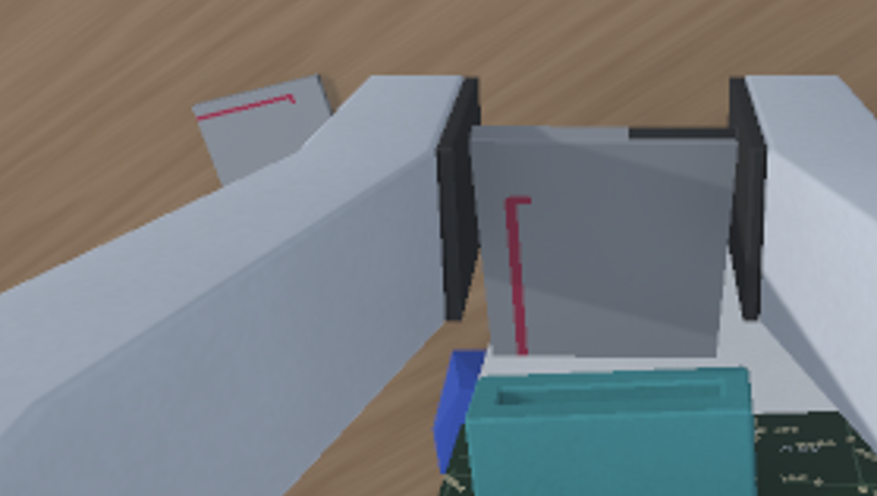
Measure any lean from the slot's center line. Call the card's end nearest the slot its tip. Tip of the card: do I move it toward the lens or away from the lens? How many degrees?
Toward the lens, 24°

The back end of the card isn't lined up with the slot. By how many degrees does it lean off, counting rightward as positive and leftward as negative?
+3°

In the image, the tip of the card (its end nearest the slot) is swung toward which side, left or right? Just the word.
left

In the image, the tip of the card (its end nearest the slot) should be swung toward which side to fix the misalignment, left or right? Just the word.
right

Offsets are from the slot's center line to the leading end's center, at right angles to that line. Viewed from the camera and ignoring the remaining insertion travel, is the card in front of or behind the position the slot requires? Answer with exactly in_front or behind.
in_front

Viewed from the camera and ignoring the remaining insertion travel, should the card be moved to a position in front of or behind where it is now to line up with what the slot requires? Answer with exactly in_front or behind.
behind

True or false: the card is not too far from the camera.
True
